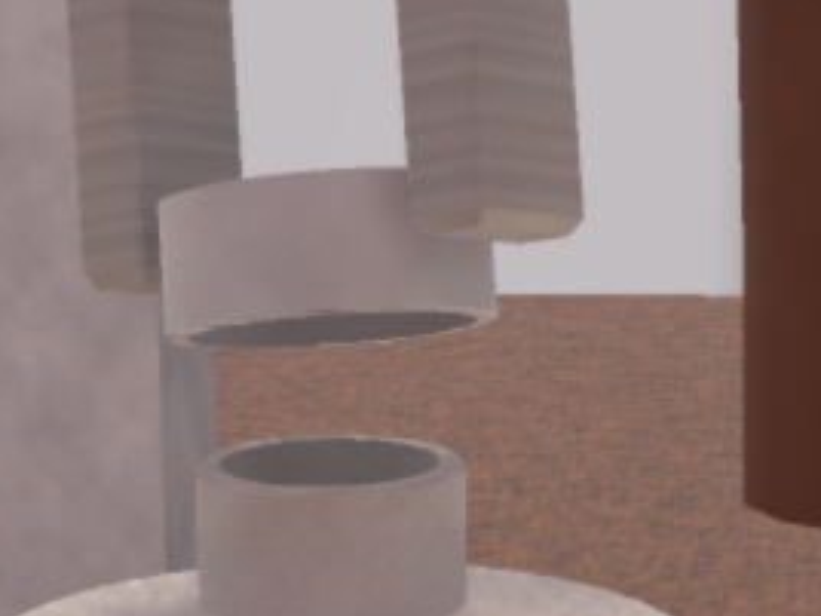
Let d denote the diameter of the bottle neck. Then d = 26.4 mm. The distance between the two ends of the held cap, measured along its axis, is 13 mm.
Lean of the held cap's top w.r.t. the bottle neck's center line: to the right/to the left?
Left
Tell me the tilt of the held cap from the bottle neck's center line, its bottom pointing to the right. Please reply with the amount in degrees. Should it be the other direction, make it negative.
3
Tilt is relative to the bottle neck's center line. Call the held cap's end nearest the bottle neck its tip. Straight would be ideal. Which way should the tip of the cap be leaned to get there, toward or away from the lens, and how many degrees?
Away from the lens, 16°
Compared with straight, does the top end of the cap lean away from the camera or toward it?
away
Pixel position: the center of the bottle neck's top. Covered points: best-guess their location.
[329, 461]
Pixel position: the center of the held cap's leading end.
[331, 330]
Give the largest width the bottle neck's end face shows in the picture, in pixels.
258 px
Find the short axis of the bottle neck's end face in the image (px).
55 px
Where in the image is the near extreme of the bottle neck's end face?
[329, 490]
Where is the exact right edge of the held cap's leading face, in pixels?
[497, 318]
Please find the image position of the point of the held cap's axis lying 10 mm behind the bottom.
[324, 228]
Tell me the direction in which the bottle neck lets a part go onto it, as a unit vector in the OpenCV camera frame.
[0.05, 0.98, 0.21]
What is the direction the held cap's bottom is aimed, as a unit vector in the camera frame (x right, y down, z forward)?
[0.06, 1.00, -0.08]
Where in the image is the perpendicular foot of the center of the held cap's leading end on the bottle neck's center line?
[326, 328]
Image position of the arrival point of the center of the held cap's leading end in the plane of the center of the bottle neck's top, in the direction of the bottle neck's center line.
[334, 463]
